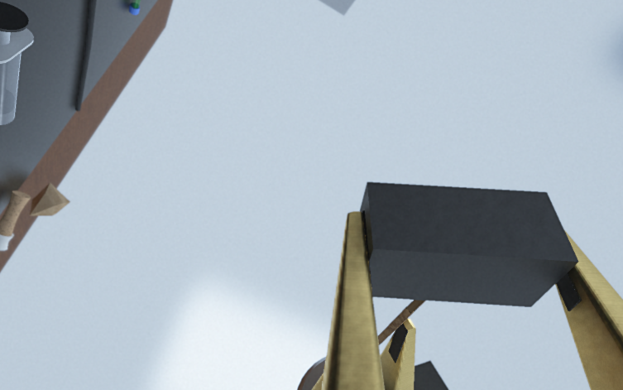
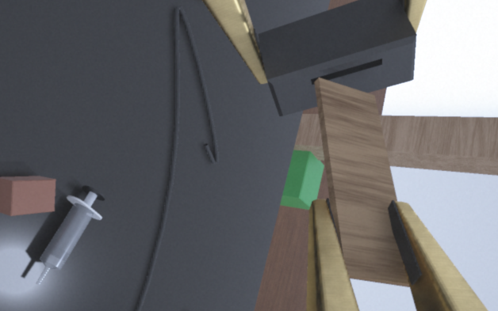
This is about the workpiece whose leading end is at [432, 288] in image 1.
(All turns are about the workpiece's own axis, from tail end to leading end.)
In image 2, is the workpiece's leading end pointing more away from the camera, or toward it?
Away
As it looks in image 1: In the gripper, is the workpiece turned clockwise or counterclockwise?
Counterclockwise
